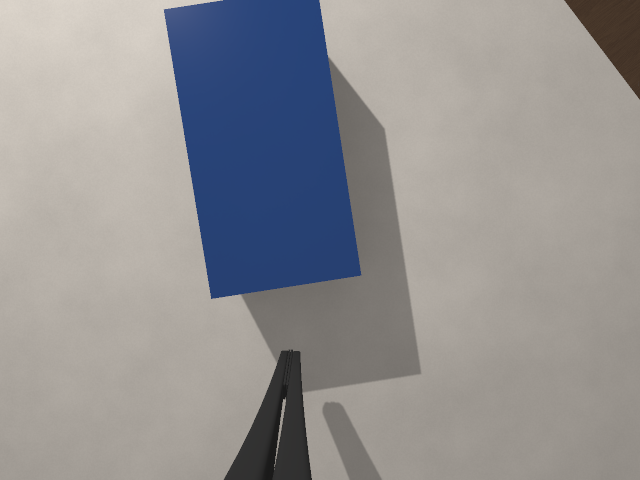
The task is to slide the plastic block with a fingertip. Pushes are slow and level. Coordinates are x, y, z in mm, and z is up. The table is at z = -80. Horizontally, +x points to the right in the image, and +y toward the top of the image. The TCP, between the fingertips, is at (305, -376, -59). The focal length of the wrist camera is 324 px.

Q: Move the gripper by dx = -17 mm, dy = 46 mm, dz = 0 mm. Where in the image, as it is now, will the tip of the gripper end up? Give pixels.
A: (250, 247)

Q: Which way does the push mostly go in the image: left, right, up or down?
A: up

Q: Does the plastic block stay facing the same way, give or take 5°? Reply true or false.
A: false
